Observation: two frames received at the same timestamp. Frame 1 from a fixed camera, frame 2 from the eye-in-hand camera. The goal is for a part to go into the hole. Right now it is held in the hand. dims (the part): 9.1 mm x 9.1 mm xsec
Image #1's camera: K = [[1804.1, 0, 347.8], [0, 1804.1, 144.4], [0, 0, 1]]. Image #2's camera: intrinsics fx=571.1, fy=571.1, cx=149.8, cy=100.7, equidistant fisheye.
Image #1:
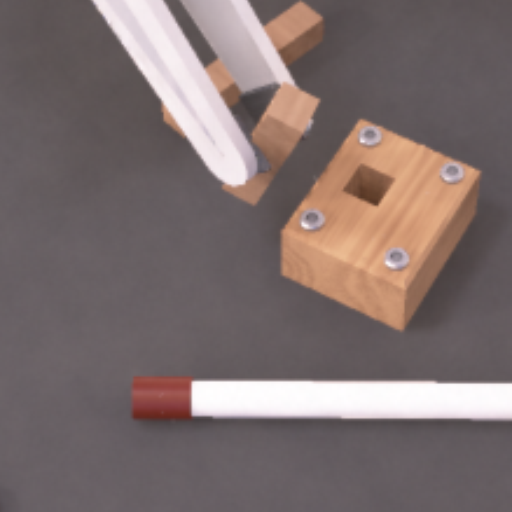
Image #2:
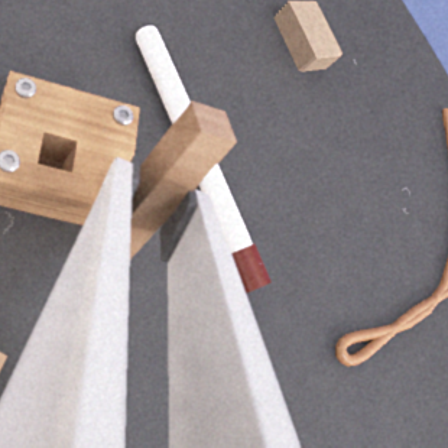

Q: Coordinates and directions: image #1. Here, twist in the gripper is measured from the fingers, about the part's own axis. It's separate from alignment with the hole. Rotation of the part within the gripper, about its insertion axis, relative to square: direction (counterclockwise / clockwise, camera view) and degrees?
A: counterclockwise, 21°
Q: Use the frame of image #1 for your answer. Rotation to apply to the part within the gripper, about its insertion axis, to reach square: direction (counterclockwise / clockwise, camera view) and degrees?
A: clockwise, 21°
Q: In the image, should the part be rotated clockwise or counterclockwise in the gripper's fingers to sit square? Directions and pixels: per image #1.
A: clockwise
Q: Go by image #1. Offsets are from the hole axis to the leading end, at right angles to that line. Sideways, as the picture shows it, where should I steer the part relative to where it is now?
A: Further right
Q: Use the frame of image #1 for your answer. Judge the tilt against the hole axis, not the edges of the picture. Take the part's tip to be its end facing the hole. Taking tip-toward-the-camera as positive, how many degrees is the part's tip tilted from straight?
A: -17 degrees
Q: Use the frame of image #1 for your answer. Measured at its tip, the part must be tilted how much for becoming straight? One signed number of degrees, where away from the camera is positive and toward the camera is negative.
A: -17°
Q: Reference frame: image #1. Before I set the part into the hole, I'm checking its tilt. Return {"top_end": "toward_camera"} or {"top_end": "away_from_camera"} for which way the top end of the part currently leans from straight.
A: {"top_end": "toward_camera"}
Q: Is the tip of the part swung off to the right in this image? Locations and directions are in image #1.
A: No.
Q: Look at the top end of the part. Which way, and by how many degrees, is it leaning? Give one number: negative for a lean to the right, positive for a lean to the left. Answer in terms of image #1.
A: -14°
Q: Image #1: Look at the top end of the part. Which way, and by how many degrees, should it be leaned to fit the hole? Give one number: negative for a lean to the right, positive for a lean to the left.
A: +14°
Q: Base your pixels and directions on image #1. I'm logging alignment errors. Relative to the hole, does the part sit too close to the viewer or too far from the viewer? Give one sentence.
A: It sits too close to the viewer.
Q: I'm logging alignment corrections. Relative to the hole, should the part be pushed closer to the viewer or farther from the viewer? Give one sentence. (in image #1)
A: It should be pushed farther from the viewer.
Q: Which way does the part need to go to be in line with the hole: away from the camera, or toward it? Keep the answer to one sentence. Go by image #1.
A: It needs to go away from the camera.
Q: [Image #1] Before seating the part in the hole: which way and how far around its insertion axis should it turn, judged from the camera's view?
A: clockwise 7°
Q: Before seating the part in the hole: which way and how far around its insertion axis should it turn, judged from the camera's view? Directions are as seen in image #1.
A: clockwise 7°
